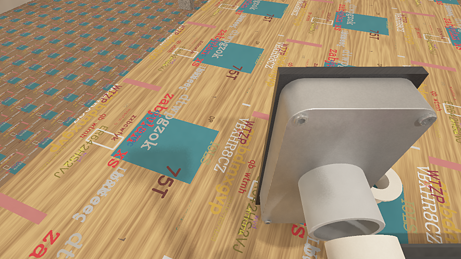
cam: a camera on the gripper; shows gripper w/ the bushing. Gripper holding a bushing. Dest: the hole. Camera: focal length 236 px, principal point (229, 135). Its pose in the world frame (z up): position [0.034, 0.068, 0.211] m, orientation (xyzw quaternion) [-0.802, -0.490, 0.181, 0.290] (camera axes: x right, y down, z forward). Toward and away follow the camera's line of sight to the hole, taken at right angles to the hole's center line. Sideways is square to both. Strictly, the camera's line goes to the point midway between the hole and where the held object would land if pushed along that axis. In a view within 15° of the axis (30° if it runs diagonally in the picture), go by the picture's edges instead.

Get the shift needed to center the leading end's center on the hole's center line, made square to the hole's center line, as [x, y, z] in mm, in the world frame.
[-0.5, -1.0, -8.6]

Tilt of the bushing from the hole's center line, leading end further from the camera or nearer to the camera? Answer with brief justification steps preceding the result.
If it were straight, the bushing would be seen about 76° from end-on
It's seen about 82° from end-on
Its tail end leans 82 - 76 = 6° further from the camera, so its leading end points nearer to the camera
Answer: nearer

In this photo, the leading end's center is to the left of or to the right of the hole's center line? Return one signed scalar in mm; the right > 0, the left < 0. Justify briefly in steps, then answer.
Leading end at (359, 241), hole at (345, 231)
Gap along the axis ≈ 7.6 mm
Pushed straight in, it lands at (353, 225)
Its miss has a component of 10.0 px to the right
Scale that way ≈ 2.11 px/mm
Offset = 10.0 / 2.11 = 4.7 mm
Answer: 4.7

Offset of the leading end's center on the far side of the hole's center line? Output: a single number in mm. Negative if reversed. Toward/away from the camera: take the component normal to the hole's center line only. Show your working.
Leading end at (359, 241), hole at (345, 231)
Gap along the axis ≈ 7.6 mm
Pushed straight in, it lands at (353, 225)
Its miss has a component of 4.5 px nearer to the camera
Scale that way ≈ 0.63 px/mm
Offset = 4.5 / 0.63 = 7.1 mm
Answer: -7.1

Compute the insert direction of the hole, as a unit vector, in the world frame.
[-0.89, 0.46, 0.00]

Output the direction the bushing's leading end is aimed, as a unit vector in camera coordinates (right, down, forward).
[-0.01, -0.83, 0.56]

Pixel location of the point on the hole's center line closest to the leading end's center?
(350, 246)
